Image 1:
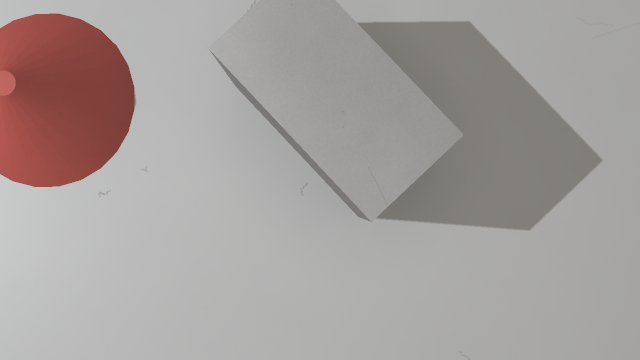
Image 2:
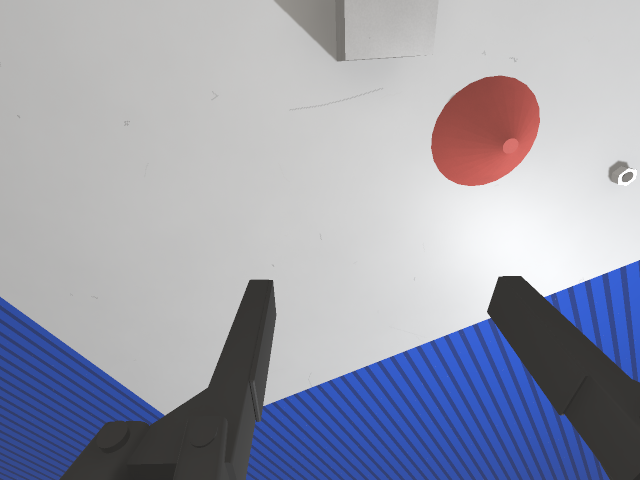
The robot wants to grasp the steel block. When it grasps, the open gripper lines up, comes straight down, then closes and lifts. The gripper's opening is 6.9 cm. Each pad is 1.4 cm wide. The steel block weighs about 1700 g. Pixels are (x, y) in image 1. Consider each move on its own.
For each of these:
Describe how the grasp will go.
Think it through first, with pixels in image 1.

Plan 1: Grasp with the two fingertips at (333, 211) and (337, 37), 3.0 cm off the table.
Way in: a finger hits the steel block at (342, 8).
Answer: A finger hits the steel block on the way in.

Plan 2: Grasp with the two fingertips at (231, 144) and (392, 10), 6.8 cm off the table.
Way in: clear.
Between the pads: nothing. They close 0.5 cm short of it.
Answer: The fingers miss it, and close on air.
